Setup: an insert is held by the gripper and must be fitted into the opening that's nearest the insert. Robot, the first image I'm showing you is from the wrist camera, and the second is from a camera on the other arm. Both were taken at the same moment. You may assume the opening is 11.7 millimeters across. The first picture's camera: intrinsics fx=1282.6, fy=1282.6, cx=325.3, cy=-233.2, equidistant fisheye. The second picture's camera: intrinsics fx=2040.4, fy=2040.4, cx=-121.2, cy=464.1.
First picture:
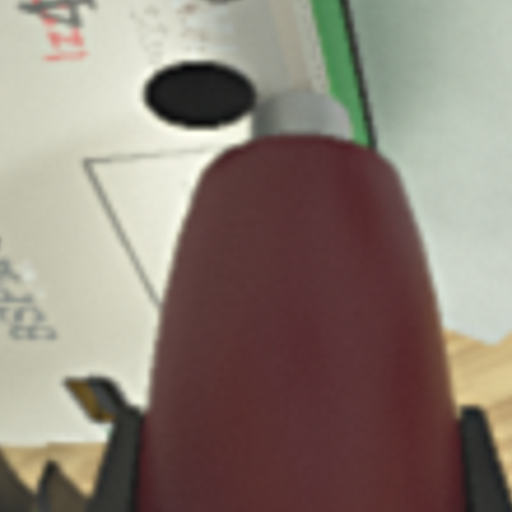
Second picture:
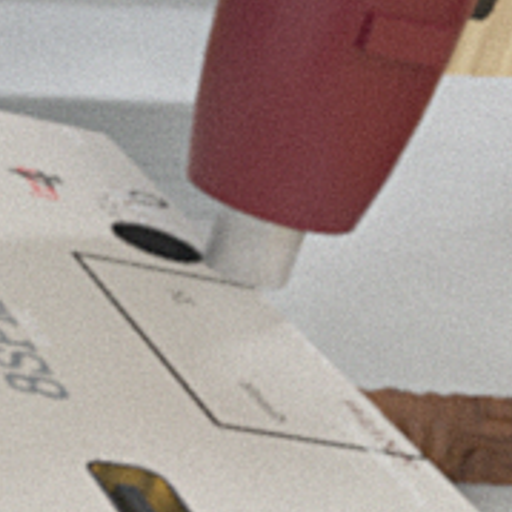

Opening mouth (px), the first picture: (199, 96)
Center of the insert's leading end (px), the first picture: (299, 120)
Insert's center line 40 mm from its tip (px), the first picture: (300, 455)
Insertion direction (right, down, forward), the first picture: [-0.05, -0.60, 0.80]
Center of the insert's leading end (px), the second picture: (243, 272)
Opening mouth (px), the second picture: (156, 242)
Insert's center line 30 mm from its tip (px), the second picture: (327, 43)
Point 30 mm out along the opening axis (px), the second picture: (244, 16)
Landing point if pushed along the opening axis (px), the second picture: (242, 274)
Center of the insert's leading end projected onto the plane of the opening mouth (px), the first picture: (299, 117)

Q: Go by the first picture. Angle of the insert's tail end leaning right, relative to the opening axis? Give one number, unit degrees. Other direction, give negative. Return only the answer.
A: -2

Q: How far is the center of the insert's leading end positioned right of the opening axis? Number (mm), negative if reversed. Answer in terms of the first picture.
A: 10.9

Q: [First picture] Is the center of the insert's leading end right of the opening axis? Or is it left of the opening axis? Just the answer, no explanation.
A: Right

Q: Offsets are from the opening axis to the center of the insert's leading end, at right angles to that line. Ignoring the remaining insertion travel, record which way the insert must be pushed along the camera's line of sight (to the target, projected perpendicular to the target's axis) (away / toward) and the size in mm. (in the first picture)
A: Toward, 4.0 mm

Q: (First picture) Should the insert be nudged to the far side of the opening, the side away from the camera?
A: No

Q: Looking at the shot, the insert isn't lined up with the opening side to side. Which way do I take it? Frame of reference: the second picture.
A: Left
